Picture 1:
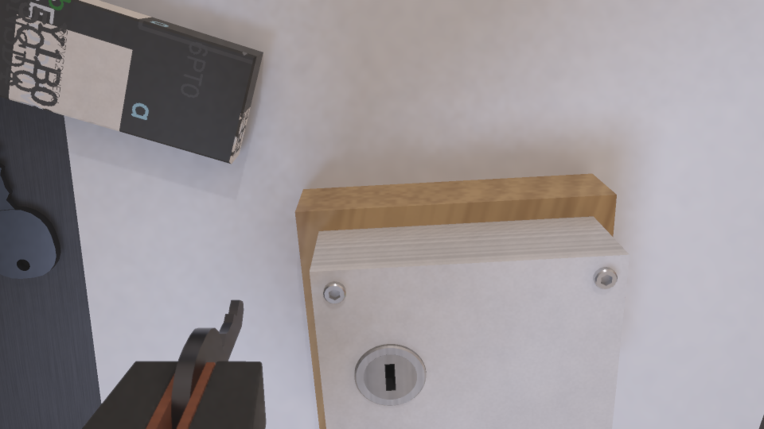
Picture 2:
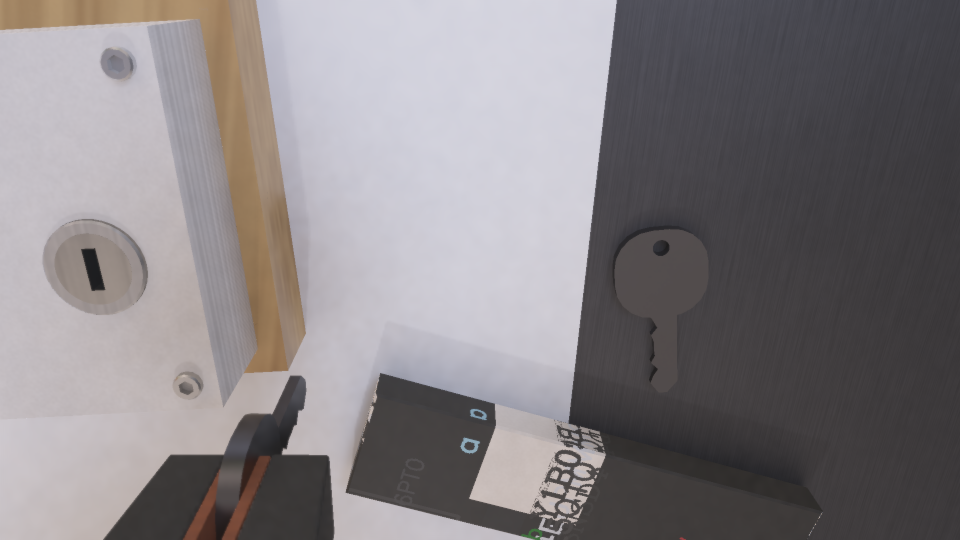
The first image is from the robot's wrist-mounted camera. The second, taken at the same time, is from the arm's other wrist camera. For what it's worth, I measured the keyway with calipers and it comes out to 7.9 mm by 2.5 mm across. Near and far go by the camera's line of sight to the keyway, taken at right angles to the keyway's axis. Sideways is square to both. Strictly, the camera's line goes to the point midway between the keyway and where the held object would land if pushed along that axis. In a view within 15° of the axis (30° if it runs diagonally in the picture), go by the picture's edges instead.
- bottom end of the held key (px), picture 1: (239, 305)
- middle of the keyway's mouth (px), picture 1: (390, 377)
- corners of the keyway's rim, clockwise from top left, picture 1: (384, 364), (394, 363), (396, 390), (386, 390)
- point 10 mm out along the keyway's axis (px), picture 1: (391, 403)
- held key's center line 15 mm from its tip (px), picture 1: (224, 341)
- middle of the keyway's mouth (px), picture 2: (93, 269)
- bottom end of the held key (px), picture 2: (300, 385)
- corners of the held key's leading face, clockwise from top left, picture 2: (294, 380), (305, 380), (306, 390), (295, 390)
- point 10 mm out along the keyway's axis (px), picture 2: (64, 291)
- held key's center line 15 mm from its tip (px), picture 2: (281, 430)
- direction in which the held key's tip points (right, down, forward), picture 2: [-0.02, -0.35, 0.94]
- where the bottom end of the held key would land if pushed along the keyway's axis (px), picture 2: (303, 378)
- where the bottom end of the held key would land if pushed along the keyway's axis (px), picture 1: (241, 300)
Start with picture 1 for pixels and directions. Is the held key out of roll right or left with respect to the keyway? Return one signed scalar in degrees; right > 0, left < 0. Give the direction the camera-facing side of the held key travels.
4
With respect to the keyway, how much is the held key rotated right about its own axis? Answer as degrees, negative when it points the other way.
4
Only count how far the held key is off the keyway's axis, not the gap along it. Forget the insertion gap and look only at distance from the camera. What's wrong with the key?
Too close to the camera.
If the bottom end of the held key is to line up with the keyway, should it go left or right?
right
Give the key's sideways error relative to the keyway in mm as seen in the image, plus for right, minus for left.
-38.4 mm
